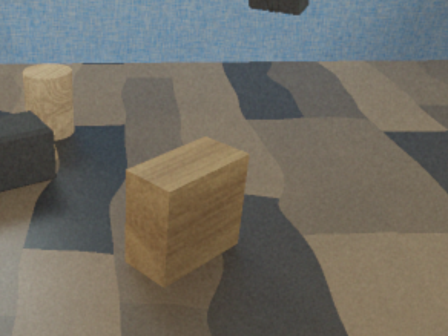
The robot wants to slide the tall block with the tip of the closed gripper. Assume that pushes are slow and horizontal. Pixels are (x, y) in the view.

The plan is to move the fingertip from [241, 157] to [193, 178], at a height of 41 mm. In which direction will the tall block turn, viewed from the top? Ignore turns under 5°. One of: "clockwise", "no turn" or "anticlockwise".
anticlockwise
